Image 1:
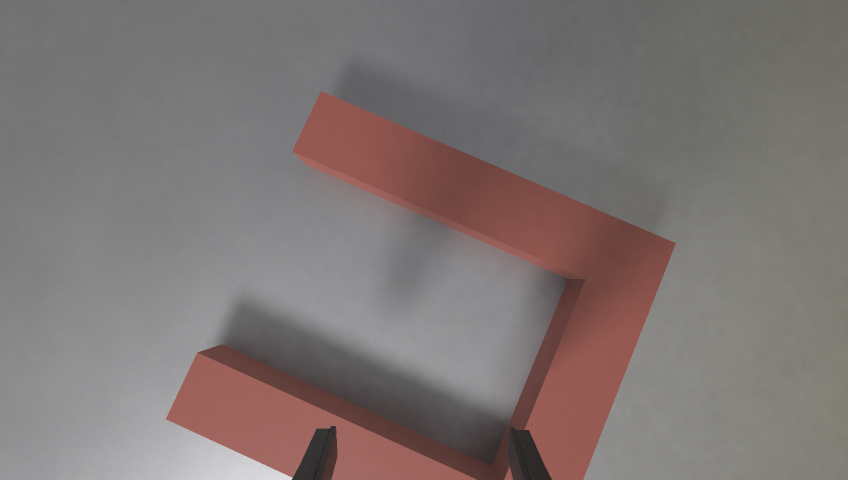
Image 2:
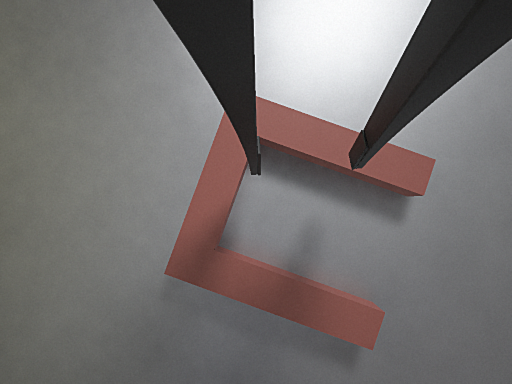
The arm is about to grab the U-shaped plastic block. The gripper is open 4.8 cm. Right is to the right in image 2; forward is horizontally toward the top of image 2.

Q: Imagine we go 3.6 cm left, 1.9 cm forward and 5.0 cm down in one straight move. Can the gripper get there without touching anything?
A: No
